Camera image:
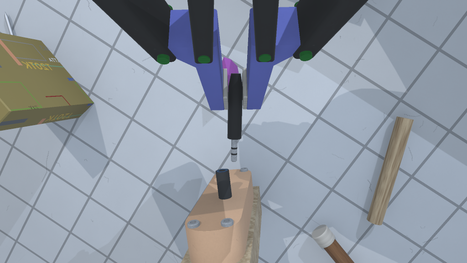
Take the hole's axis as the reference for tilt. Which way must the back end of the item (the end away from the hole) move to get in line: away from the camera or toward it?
Away from the camera

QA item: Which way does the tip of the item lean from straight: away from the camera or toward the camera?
The tip leans 6° away from the camera.

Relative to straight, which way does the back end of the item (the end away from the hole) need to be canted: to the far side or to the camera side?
Far side

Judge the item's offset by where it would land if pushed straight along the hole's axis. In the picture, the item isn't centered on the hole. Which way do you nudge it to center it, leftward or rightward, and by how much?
Leftward, 7 mm

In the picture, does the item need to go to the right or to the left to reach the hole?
It needs to go to the left.

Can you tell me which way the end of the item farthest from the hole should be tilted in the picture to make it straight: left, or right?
Left

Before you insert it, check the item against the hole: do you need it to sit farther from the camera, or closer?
Closer
